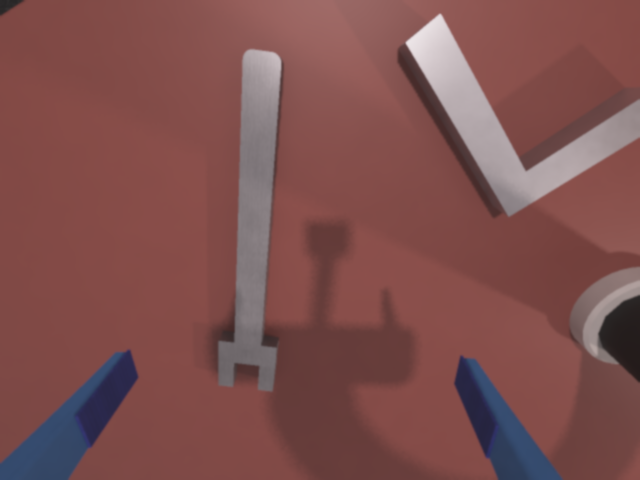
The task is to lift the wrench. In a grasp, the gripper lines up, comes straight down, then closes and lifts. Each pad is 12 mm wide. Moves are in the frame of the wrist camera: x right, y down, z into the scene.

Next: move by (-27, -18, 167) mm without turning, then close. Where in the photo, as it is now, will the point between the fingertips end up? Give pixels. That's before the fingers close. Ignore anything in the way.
(277, 268)

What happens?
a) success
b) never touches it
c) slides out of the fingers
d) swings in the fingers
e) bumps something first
a
